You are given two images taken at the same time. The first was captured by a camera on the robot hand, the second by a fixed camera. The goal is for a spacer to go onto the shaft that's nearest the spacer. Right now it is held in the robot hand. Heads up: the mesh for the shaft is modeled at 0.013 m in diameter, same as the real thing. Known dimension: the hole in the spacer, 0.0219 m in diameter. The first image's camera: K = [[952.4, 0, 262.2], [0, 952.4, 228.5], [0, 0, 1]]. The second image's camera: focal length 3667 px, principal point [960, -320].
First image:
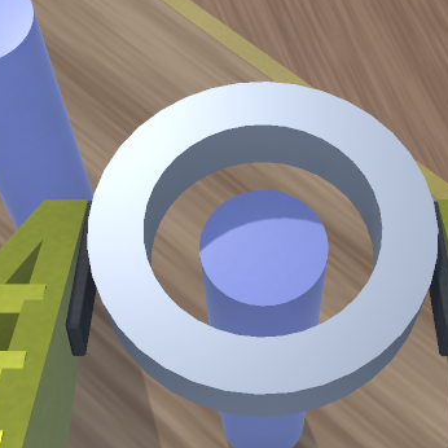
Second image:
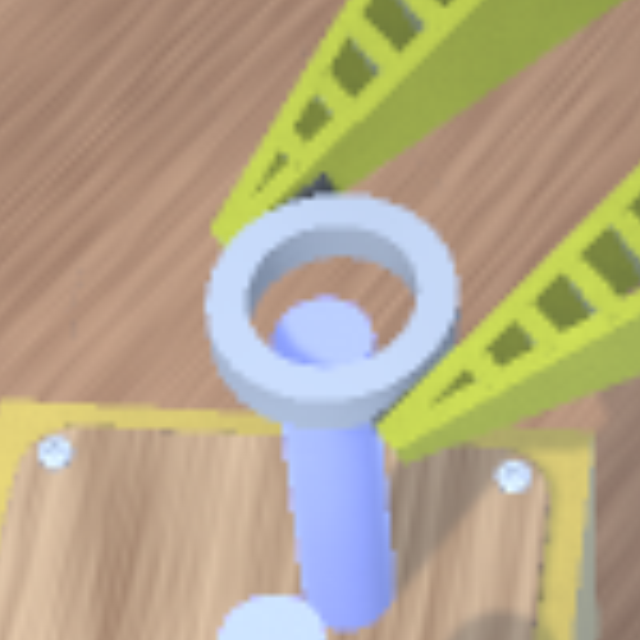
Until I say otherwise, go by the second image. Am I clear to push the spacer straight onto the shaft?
Yes. It's lined up and straight, so slide it straight on.
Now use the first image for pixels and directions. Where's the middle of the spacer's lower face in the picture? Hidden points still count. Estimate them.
[262, 257]
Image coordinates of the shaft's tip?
[263, 246]
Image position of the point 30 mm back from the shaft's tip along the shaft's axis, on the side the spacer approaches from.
[264, 63]
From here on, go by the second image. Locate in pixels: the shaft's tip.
[322, 339]
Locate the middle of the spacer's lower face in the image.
[335, 326]
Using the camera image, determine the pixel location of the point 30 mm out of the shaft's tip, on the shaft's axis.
[307, 202]
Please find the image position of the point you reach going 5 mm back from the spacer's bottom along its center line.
[333, 304]
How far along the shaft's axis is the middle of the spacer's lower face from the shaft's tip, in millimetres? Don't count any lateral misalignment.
1.5 mm
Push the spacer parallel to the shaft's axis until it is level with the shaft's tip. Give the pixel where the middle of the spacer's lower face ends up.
[336, 332]
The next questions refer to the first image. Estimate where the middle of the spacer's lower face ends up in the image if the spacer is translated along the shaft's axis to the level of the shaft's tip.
[262, 264]
